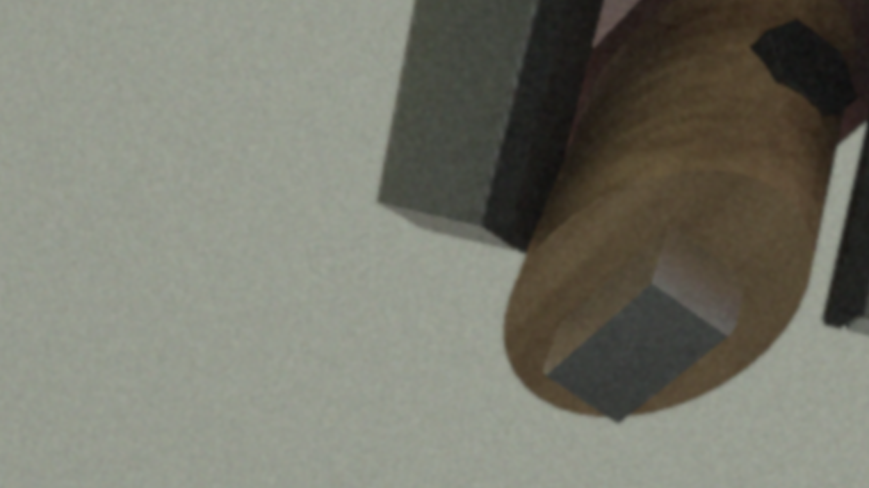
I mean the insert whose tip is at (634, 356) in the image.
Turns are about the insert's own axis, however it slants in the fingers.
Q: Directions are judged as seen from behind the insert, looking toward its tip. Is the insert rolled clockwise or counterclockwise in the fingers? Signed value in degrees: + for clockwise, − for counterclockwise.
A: -29

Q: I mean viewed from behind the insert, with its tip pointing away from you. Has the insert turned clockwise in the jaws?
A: No

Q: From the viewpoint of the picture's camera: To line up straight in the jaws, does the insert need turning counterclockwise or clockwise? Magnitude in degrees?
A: 29° counterclockwise
